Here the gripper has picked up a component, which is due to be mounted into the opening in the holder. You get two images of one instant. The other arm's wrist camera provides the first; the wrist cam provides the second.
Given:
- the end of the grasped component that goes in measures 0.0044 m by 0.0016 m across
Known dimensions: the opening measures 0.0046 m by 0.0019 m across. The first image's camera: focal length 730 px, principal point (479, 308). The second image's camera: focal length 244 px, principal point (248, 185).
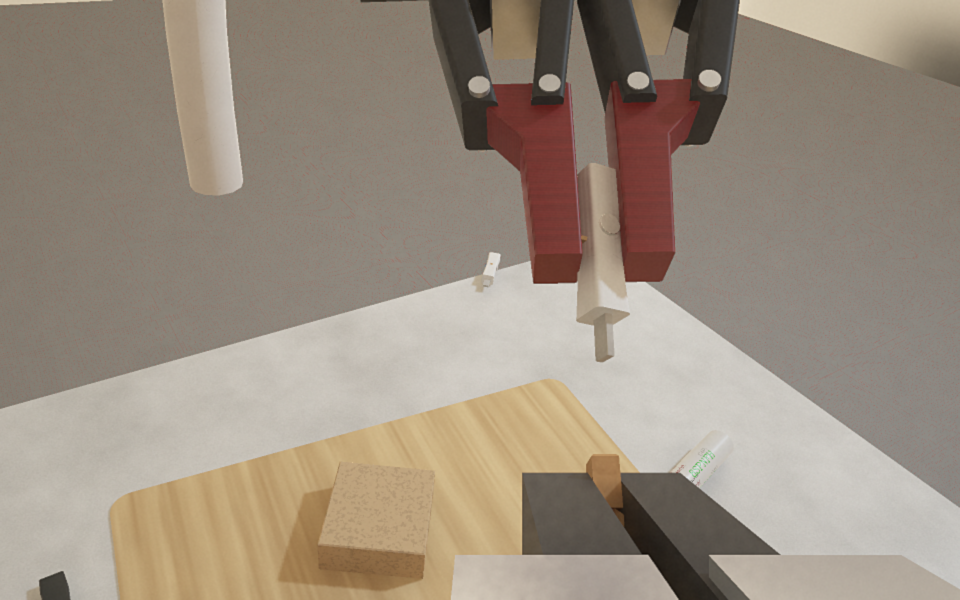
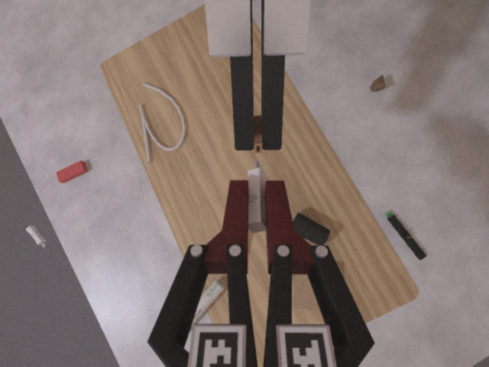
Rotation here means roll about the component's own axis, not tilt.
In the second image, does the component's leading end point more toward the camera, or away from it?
Away
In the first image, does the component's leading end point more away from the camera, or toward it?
Toward
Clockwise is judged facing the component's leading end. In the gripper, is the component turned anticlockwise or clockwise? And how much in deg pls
Clockwise, 27°
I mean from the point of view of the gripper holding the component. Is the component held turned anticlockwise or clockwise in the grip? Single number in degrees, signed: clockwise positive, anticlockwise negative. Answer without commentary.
-27
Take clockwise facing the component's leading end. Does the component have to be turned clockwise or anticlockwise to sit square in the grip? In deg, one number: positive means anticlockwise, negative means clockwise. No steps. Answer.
27
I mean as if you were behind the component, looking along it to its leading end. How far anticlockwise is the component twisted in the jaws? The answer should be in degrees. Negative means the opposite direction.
27
